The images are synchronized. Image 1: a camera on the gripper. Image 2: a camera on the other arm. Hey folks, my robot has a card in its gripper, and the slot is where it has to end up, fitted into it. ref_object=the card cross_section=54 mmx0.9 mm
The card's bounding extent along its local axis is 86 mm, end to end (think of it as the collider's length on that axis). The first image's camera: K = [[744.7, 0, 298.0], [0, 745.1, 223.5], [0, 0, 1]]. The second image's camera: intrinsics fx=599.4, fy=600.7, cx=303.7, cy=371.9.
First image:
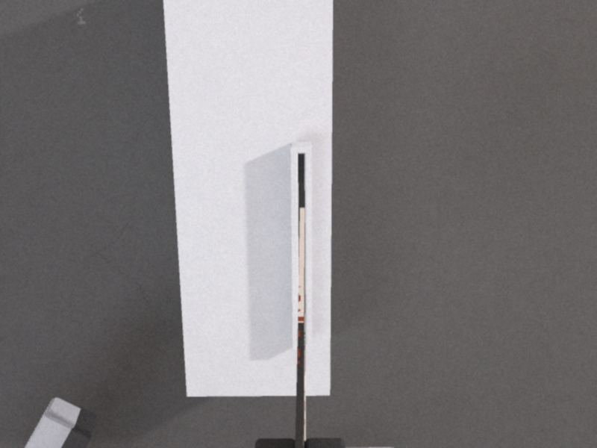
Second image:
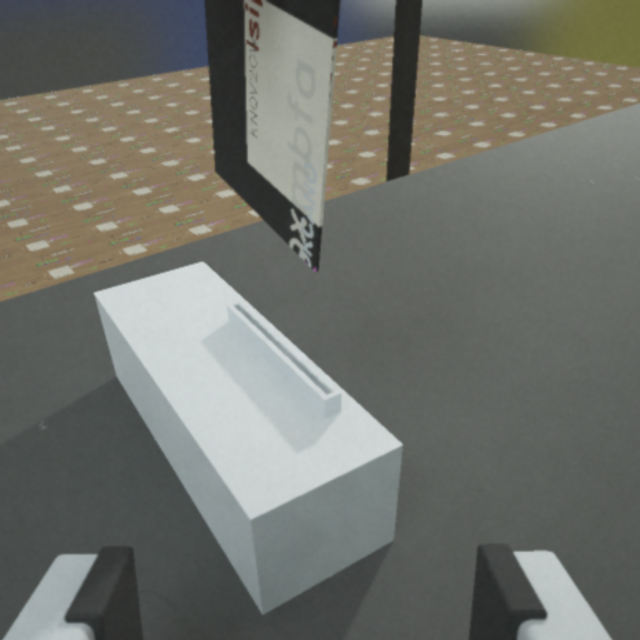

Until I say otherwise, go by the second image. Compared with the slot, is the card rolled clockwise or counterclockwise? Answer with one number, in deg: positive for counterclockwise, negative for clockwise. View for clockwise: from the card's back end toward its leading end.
0
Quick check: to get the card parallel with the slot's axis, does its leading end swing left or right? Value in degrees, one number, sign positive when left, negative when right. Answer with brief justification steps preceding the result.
Leading end at x=261, y=217
30 mm back along its center line: x=261, y=99
If it were straight, that would be at x=252, y=93
The difference has a component of 8.5 px right
At about 4.38 px/mm, that's 8.5 / 4.38 = 1.9 mm
Its back end leans asin(1.9 / 30) = 4° that way, so its leading end points left
=> -4
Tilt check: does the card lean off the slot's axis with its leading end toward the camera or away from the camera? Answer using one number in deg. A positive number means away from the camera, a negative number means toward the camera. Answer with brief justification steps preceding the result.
If it were straight, the card would be seen about 68° from end-on
It's seen about 59° from end-on
Its back end leans 68 - 59 = 9° toward the camera, so its leading end points away from the camera
=> 9
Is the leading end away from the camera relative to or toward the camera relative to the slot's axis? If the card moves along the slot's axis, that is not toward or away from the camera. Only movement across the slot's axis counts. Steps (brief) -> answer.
The second image: leading end at x=261, y=217, slot at x=277, y=343
The first image: leading end at x=303, y=291, slot at x=301, y=252
Let g be the gap along the axis, d the offset away from the second image's camera, and s the offset to the right in the second image
s ≈ -1.9 mm
In the second image it looks 33.1 mm out along the axis: 0.83 g + 0.56 d = 33.1
In the first image it looks 8.7 mm out along the axis: 0.34 g - 0.83 d + 0.44 s = 8.7
Solving: g = 37.3 mm, d = 3.8 mm
=> Away
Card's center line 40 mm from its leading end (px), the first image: x=302, y=415
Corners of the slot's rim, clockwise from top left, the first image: x=297, y=155, x=304, y=155, x=305, y=342, x=299, y=342
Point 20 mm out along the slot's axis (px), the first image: x=302, y=280
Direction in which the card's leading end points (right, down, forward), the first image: [0.01, -0.46, 0.89]
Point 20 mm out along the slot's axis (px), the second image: x=273, y=283
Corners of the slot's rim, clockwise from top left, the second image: x=234, y=305, x=239, y=303, x=331, y=390, x=325, y=392
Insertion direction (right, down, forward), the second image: [0.03, 0.80, 0.60]
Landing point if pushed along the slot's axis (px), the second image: x=270, y=336
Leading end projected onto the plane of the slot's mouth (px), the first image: x=302, y=237
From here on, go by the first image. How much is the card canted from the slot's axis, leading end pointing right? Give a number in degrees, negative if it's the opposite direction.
1
